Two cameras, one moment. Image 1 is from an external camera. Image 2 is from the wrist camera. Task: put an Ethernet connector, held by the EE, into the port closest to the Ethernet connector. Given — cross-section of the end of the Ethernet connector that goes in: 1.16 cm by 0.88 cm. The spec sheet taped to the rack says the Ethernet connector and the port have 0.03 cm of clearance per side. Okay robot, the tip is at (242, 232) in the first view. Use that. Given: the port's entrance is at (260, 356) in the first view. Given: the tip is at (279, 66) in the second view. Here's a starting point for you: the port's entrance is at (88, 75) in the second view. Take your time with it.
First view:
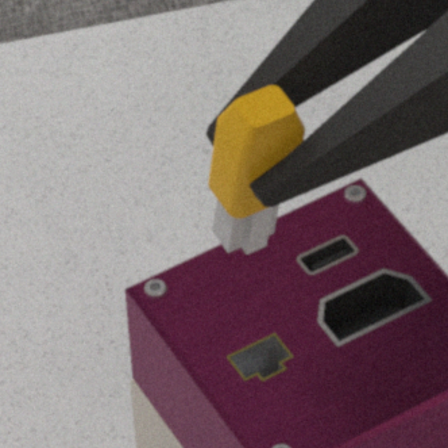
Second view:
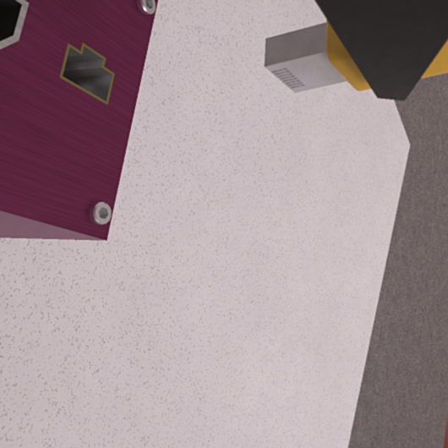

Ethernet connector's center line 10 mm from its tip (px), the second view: (321, 56)

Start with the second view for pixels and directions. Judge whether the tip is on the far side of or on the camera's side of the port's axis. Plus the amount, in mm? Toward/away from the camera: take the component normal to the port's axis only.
4.2 mm to the far side

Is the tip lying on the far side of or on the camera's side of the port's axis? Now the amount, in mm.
4.2 mm to the far side
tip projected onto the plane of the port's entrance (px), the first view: (246, 367)
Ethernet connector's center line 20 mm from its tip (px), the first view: (252, 174)

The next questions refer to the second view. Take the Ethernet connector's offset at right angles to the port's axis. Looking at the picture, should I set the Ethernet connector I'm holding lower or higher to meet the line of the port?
higher

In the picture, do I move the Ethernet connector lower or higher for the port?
Move it higher in the picture.

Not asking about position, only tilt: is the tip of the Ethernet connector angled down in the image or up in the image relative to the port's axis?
down

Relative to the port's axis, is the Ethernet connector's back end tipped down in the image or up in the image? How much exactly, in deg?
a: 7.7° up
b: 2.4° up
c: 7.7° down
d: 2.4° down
a
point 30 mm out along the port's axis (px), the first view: (258, 273)

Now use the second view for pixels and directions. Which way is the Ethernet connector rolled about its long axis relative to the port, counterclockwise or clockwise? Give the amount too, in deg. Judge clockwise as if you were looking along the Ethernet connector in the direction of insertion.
0.4° counterclockwise
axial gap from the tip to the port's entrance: 47.2 mm
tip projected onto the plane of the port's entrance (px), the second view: (104, 81)
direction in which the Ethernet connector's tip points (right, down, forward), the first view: [-0.05, 0.61, 0.79]

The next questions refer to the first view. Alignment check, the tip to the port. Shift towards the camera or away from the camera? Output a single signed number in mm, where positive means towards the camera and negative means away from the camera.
-3.0
